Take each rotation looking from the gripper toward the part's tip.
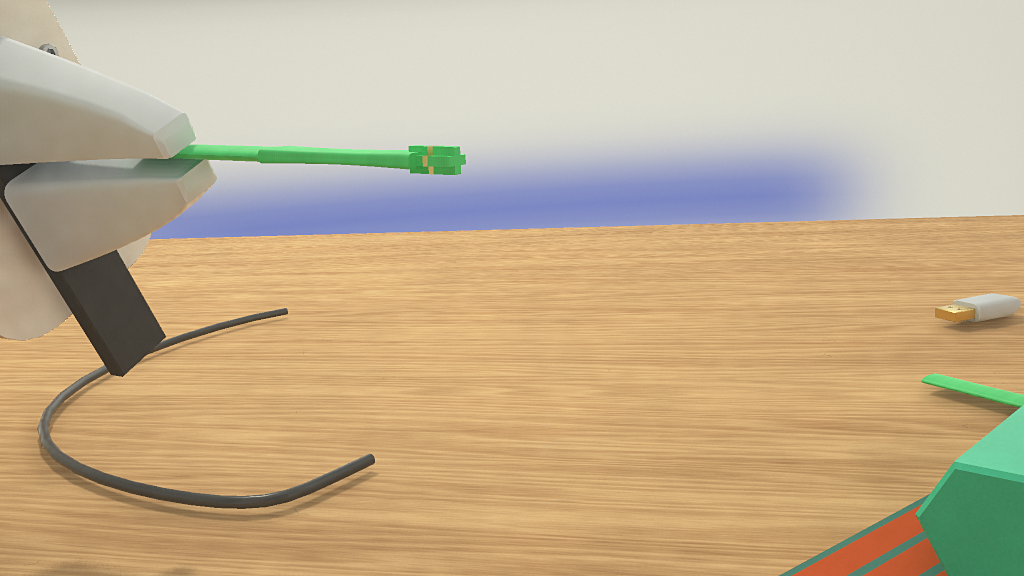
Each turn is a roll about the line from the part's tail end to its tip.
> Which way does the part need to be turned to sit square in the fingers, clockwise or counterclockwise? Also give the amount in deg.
clockwise, 25°
